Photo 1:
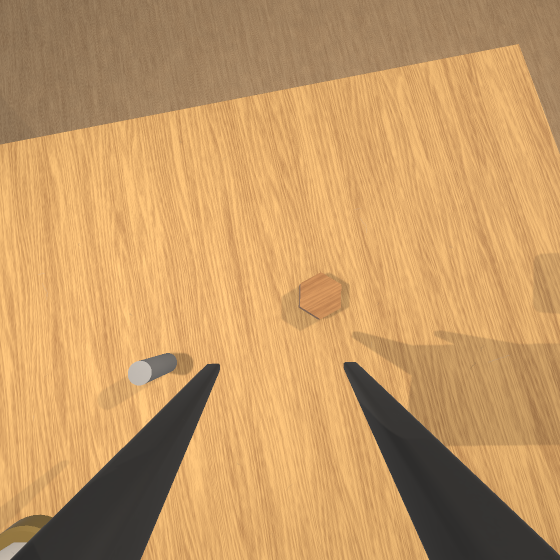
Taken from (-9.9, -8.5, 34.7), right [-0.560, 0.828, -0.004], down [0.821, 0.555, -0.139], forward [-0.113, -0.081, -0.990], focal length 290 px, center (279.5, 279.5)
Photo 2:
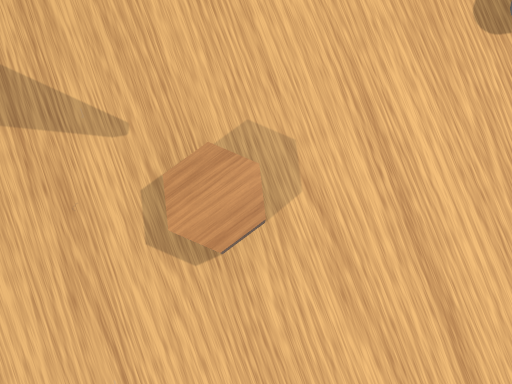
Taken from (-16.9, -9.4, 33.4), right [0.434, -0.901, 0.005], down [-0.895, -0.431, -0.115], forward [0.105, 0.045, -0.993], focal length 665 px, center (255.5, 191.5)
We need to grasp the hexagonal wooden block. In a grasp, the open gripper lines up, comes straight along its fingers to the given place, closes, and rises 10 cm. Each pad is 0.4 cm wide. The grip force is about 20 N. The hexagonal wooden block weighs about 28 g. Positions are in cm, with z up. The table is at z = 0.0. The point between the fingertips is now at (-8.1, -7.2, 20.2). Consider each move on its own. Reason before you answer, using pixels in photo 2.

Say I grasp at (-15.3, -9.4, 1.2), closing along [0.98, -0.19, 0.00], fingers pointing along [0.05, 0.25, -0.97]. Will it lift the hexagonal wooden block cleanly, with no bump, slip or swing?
Open fingertips: (229, 288) and (303, 189)
Their height above the table: 1.2 cm
Way in: clear.
Between the pads: nothing. They close 0.4 cm to the side of it.
Answer: No.

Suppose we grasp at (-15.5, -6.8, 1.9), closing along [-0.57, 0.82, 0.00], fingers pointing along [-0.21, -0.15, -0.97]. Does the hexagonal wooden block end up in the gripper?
Open fingertips: (153, 228) and (278, 208)
Their height above the table: 1.9 cm
Way in: clear.
The fingers overlap it by 0.8 cm from their tips.
Width at the pads: 4.4 cm
Once gripped, the pads press on it head-on.
Weight: about 28 g
Center of mass: (215, 199)
The pads can hold that.
Answer: Yes

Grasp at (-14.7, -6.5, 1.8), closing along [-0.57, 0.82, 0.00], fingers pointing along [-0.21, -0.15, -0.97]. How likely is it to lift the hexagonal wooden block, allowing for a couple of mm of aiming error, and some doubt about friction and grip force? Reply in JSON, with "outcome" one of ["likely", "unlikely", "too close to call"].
Open fingertips: (154, 209) and (278, 189)
Their height above the table: 1.8 cm
Way in: clear.
The fingers overlap it by 0.9 cm from their tips.
Width at the pads: 4.4 cm
Once gripped, the pads press on it head-on.
Weight: about 28 g
Center of mass: (215, 199)
The pads can hold that.
Answer: {"outcome": "likely"}

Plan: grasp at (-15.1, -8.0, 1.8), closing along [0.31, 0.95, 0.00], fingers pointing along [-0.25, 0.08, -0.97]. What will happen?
Open fingertips: (196, 178) and (288, 265)
Their height above the table: 1.8 cm
Way in: a finger hits the hexagonal wooden block at (194, 164).
Answer: A finger hits the hexagonal wooden block on the way in.

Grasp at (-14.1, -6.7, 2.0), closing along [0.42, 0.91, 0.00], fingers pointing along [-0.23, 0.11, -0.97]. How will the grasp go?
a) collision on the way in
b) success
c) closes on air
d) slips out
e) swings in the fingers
Open fingertips: (186, 141) and (266, 238)
Their height above the table: 2.0 cm
Way in: clear.
The fingers overlap it by 0.7 cm from their tips.
Width at the pads: 4.5 cm
Once gripped, the pads press on it head-on.
Weight: about 28 g
Center of mass: (215, 199)
The pads can hold that.
Answer: b
